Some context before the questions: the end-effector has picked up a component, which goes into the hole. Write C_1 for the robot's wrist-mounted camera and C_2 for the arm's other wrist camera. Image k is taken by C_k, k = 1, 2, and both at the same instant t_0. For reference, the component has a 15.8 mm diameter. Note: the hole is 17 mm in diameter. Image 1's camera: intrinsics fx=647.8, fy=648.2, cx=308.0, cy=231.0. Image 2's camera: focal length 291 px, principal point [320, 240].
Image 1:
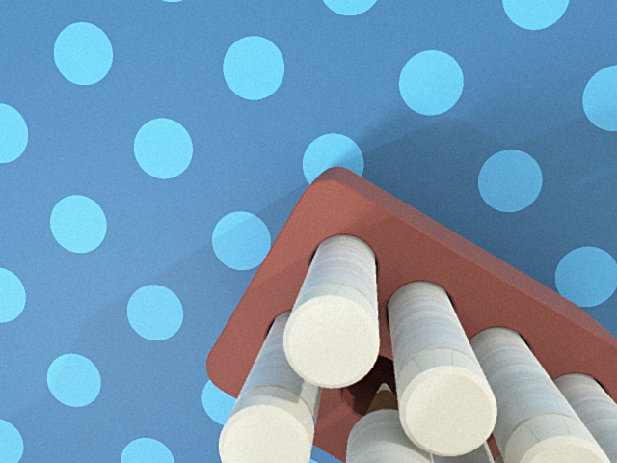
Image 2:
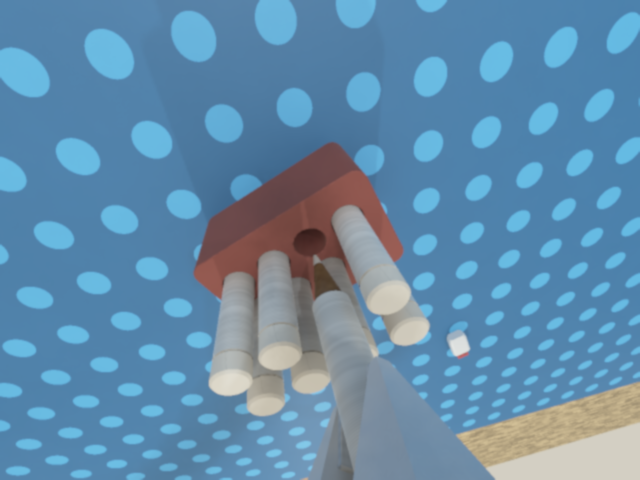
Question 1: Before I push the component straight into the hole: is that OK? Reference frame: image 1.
Not yet. Swing the component's tail end 2 degrees further from the camera, pivoting on its leading end. Move the component 2.5 mm to the left and 2.9 mm further from the camera. Then push it straight in.
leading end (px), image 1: [384, 386]
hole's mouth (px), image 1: [373, 387]
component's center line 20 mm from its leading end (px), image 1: [386, 419]
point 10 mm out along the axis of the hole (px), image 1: [374, 403]
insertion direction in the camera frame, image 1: [0.09, -0.16, 0.98]
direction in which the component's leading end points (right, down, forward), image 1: [0.09, -0.12, 0.99]
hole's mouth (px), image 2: [310, 243]
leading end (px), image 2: [315, 256]
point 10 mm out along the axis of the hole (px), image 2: [313, 254]
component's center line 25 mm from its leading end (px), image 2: [326, 290]
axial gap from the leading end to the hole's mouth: 6.6 mm
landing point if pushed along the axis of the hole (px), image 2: [313, 248]
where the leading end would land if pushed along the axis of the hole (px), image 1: [383, 376]
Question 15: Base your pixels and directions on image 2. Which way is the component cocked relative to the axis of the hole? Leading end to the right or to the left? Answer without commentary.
left
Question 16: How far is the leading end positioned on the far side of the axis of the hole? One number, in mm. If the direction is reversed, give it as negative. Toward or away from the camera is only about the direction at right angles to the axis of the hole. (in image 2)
3.8
